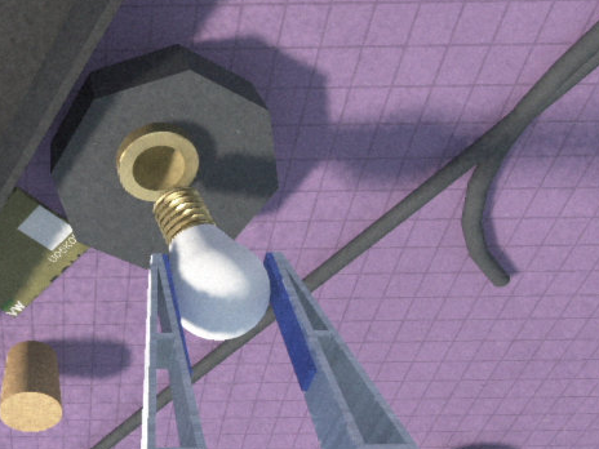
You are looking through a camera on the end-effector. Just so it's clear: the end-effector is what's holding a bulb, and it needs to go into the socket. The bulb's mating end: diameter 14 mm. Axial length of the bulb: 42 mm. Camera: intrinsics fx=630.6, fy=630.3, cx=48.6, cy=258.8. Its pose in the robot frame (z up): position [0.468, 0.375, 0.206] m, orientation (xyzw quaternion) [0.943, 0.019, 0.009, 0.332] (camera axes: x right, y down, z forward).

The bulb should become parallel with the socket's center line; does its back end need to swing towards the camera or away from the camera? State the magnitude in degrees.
Towards, 20 degrees

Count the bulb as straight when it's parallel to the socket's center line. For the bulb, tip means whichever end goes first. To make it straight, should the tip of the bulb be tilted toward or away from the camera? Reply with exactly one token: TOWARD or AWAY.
AWAY

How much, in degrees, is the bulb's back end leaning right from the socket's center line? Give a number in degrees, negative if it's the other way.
8

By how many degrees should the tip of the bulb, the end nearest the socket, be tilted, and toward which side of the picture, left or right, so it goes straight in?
8° to the right

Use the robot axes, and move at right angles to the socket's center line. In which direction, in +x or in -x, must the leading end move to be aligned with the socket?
-x

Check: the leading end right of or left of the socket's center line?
Right

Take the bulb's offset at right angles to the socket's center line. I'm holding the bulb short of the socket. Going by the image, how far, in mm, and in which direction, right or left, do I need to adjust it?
2 mm, left

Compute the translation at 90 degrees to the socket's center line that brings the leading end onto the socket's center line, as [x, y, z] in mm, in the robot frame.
[-4.5, 5.9, 0.0]

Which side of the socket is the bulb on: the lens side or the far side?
the far side

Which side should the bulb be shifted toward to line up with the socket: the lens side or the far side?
the lens side

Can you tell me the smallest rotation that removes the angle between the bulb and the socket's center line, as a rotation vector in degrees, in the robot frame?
[-16, -15, 0]

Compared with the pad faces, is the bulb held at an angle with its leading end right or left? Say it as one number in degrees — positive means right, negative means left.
-14
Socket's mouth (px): (158, 168)
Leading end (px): (175, 201)
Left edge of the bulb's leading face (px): (152, 211)
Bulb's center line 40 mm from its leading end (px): (233, 323)
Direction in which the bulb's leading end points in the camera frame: [-0.25, -0.80, 0.55]
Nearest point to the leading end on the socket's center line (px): (162, 183)
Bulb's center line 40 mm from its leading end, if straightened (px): (202, 298)
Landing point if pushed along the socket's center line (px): (170, 186)
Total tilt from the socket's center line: 22 degrees
